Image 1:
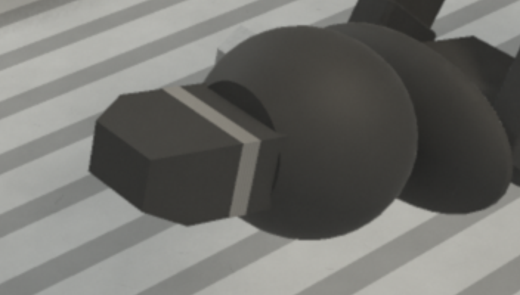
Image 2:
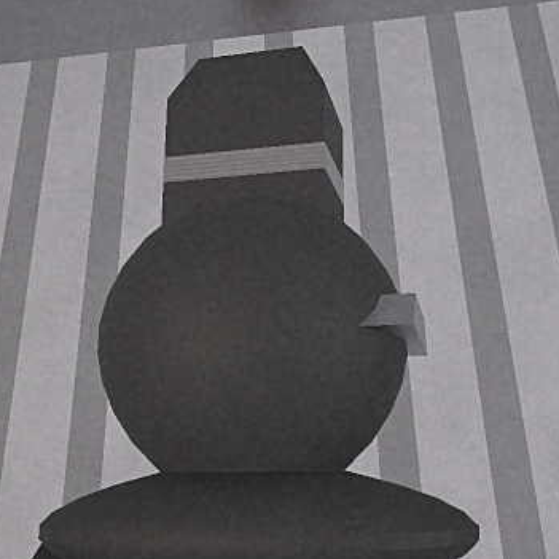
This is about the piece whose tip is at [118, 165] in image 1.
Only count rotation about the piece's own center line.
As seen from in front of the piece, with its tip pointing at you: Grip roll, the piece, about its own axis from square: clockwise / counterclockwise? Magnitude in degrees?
12° clockwise
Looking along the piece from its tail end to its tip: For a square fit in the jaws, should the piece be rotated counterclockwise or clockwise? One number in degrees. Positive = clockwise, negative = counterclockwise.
12
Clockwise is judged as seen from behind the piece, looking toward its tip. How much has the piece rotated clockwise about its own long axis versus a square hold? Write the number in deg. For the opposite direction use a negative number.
-12
